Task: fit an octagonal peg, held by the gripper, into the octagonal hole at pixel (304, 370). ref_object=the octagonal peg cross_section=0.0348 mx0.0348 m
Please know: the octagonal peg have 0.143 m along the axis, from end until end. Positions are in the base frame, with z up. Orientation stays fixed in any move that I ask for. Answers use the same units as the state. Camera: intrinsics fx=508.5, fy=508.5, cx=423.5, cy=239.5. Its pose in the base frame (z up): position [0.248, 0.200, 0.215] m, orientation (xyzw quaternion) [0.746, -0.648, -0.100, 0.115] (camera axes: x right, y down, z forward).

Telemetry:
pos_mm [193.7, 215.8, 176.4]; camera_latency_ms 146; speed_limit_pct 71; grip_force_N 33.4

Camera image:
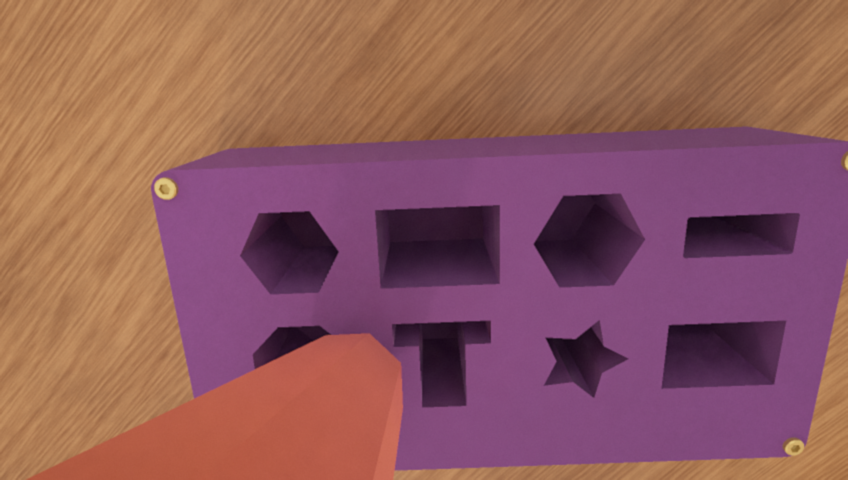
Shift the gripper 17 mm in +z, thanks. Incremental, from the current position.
[0.0, 0.0, 17.0]
